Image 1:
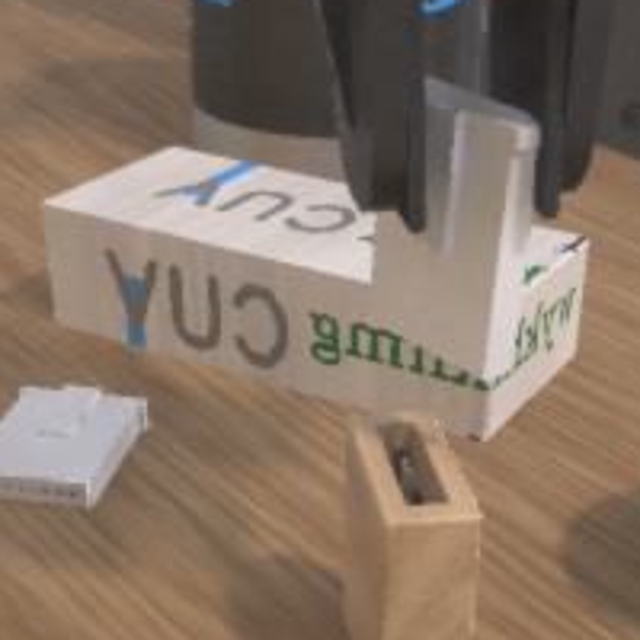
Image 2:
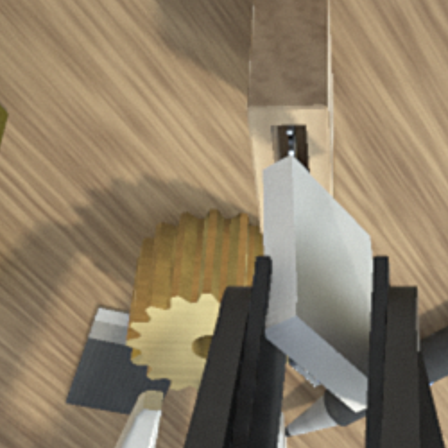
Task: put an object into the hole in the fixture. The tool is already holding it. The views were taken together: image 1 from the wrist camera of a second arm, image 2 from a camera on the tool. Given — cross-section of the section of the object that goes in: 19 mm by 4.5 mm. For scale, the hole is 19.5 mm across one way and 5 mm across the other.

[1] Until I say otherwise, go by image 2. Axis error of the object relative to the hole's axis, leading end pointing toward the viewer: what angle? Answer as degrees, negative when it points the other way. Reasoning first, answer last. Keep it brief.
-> Leading end at (318, 202)
20 mm back along its center line: (324, 319)
If it were straight, that would be at (317, 318)
The difference has a component of 0.6 px away from the viewer
At about 5.11 px/mm, that's 0.6 / 5.11 = 0.1 mm
Its rear end leans asin(0.1 / 20) = 0° that way
Answer: 0

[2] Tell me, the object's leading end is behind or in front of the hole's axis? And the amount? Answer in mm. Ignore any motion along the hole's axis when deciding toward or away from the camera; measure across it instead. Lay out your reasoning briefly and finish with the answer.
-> Image 2: leading end at (318, 202), hole at (292, 175)
Image 1: leading end at (437, 346), hole at (410, 461)
Let g be the gap along the axis, d the offset away from image 2's camera, and s the offset to the right in image 2
s ≈ 3.6 mm
In image 2 it looks 3.5 mm out along the axis: 0.7 g + 0.72 d - 0.01 s = 3.5
In image 1 it looks 13.1 mm out along the axis: 0.88 g - 0.48 d + 0.08 s = 13.1
Solving: g = 11.3 mm, d = -6.0 mm
Answer: in front, 6.0 mm

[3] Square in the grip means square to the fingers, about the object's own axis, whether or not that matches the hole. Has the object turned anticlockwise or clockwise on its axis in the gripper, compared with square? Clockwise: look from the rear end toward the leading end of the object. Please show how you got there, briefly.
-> Across its leading end, its midline runs from (304, 209) to (332, 195)
Square in the fingers, that would run from (301, 203) to (335, 201)
So it's rolled about 29° anticlockwise
Answer: anticlockwise

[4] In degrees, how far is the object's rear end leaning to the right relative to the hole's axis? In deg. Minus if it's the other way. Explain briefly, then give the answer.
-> Leading end at (318, 202)
20 mm back along its center line: (324, 319)
If it were straight, that would be at (317, 318)
The difference has a component of 7.2 px to the right
At about 8.17 px/mm, that's 7.2 / 8.17 = 0.9 mm
Its rear end leans asin(0.9 / 20) = 3° that way, so its leading end points to the left
Answer: 3

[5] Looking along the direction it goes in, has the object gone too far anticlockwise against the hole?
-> Yes

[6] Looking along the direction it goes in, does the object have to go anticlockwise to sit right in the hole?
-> No
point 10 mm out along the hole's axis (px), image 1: (414, 382)
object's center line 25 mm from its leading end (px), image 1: (461, 120)
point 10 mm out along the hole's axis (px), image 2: (291, 226)
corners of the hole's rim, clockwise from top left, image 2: (270, 125), (306, 124), (313, 221), (280, 222)
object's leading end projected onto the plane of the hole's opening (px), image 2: (318, 144)
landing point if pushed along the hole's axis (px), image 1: (432, 435)

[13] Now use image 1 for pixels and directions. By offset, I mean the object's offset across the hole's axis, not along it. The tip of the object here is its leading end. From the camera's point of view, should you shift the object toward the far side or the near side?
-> The near side

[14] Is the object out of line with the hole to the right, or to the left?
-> right

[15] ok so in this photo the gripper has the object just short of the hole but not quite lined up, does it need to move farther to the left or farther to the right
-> farther to the left

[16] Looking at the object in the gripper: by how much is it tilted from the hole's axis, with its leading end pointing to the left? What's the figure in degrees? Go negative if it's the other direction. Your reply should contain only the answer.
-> 3

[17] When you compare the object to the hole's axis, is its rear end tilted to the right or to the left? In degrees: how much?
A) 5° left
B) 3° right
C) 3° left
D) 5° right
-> B
